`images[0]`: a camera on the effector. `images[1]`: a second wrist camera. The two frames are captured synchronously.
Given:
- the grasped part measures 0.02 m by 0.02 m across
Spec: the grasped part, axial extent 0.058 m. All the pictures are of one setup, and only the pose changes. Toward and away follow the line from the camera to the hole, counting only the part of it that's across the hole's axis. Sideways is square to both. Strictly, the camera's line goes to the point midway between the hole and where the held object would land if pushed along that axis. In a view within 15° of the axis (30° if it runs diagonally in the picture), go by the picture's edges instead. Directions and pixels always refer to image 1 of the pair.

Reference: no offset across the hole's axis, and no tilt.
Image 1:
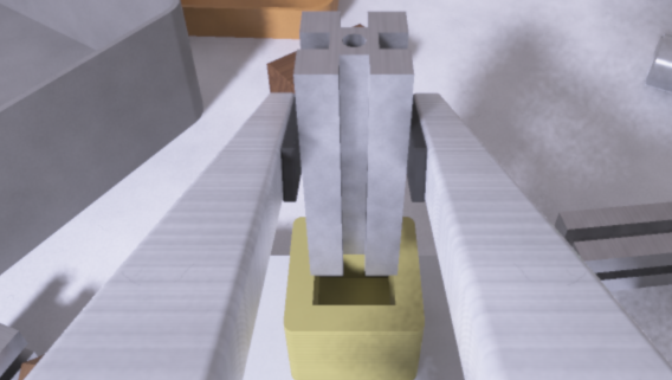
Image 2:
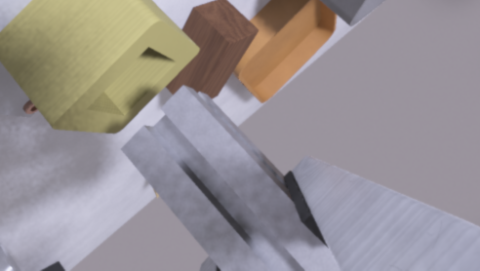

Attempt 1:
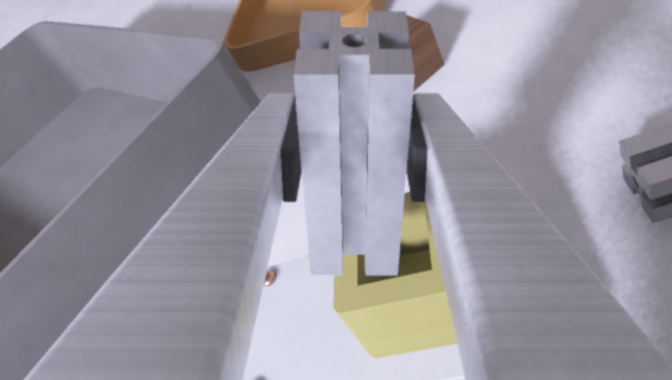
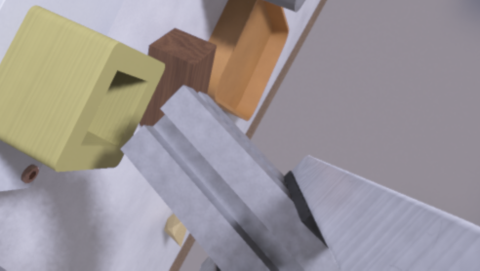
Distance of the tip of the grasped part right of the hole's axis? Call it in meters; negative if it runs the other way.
-0.0076
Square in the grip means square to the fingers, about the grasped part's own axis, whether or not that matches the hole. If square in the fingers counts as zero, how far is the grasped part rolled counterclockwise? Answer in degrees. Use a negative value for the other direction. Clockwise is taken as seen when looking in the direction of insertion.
0
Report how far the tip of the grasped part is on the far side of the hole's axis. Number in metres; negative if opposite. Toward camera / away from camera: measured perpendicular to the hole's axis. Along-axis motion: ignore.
-0.0061
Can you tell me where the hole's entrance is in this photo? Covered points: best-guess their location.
(392, 244)
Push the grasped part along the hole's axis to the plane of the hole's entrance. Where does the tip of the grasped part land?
(377, 276)
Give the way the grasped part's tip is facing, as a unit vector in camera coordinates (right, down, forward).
[0.00, 0.77, 0.64]
